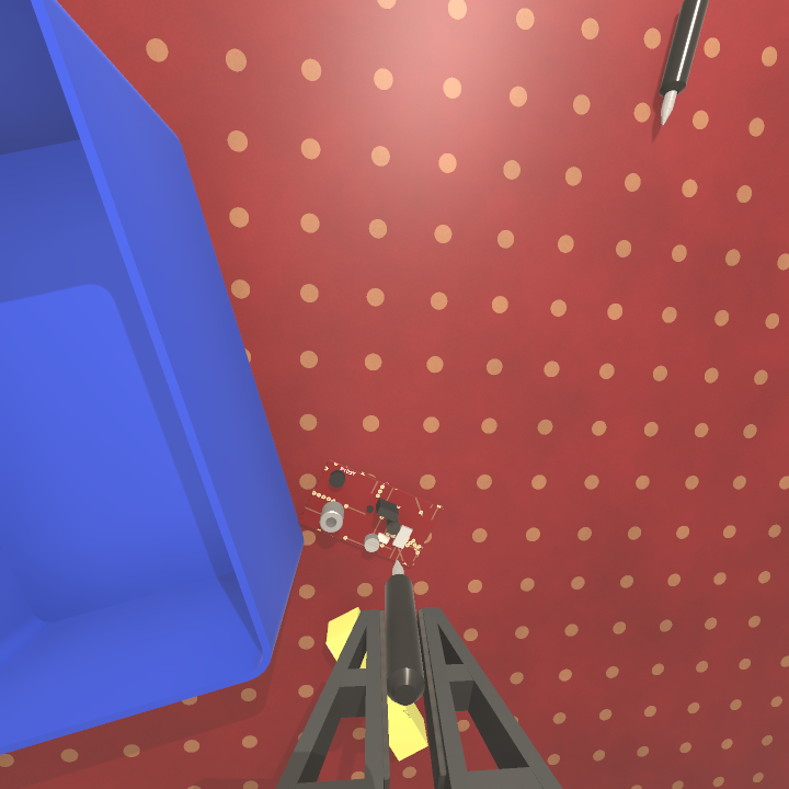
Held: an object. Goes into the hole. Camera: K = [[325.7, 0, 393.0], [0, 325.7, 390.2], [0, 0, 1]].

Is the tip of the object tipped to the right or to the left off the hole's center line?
Right

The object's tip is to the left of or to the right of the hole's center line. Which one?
Right

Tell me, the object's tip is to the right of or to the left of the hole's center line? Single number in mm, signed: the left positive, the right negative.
-27.1

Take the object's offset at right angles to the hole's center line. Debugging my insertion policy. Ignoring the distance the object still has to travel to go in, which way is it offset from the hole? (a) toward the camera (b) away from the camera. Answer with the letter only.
b

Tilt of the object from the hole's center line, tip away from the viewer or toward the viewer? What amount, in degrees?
Away, 3.5°
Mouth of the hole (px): (331, 522)
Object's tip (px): (397, 560)
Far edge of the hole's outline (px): (331, 527)
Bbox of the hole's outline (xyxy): [325, 517, 336, 527]
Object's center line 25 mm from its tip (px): (400, 610)
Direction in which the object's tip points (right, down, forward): [-0.03, -0.08, 1.00]
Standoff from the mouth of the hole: 26.7 mm
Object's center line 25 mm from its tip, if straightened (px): (406, 614)
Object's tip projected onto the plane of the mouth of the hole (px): (391, 522)
